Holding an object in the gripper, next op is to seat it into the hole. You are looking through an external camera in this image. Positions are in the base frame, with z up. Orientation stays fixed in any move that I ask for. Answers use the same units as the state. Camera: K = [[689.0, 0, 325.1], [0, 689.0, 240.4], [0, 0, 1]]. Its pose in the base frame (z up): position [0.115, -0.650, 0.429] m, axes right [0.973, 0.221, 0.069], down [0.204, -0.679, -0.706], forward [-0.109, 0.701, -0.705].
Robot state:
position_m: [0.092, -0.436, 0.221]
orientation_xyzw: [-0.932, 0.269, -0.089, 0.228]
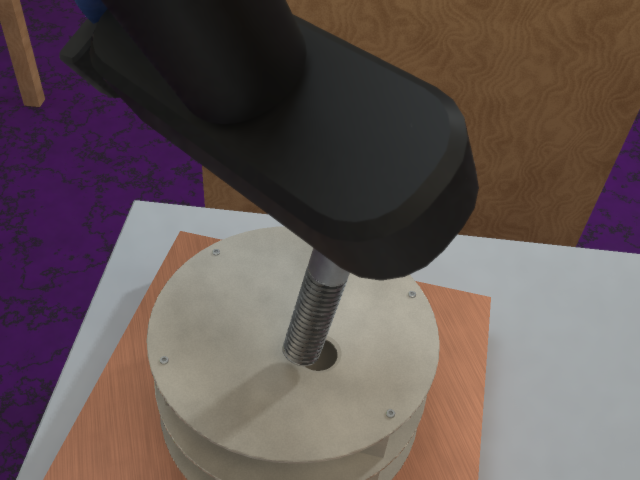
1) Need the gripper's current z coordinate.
0.221
